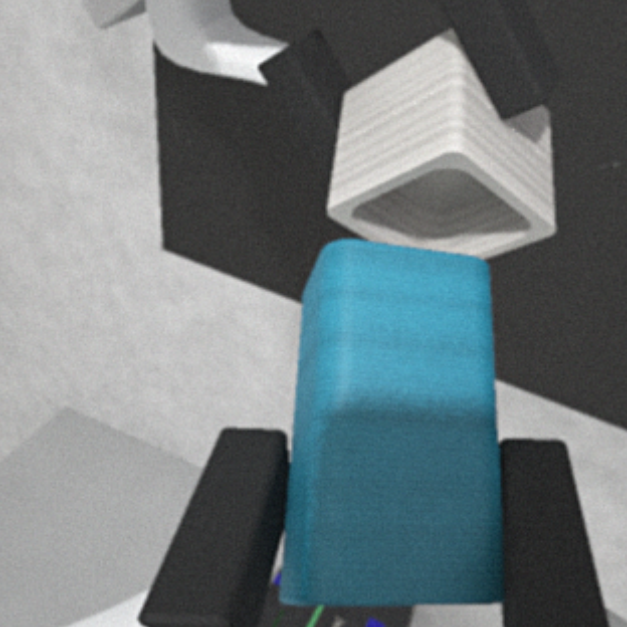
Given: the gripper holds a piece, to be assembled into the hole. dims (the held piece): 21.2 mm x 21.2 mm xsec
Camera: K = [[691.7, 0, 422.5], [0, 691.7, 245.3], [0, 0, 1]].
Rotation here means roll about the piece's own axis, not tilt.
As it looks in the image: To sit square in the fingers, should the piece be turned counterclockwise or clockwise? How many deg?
18 deg counterclockwise
